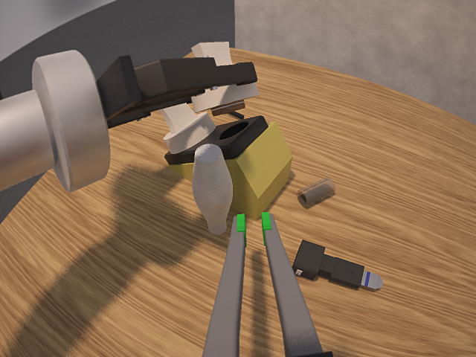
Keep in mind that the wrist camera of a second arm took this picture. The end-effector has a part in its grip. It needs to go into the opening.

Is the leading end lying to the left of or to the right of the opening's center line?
right
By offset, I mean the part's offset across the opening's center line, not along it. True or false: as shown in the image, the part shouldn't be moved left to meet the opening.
False
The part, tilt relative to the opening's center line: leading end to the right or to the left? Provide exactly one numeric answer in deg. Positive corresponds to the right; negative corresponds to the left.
-13
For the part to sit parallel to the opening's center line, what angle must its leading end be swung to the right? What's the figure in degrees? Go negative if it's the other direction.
13
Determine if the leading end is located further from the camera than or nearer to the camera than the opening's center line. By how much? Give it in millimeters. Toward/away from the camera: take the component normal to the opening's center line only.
Can't tell exactly from this view: somewhere between 10.0 mm nearer and 6.0 mm further. A closer look or another angle would help.
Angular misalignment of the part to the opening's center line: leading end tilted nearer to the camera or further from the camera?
nearer
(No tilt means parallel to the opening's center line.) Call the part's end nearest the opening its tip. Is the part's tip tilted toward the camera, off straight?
Yes.
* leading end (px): (229, 112)
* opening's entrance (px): (233, 130)
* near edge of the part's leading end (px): (230, 112)
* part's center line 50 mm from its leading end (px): (214, 57)
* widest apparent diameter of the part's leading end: 32 px
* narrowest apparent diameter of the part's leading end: 0 px
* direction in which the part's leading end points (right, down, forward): [0.26, 0.93, 0.25]
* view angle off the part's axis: 89 degrees
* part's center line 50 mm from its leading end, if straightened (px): (200, 61)
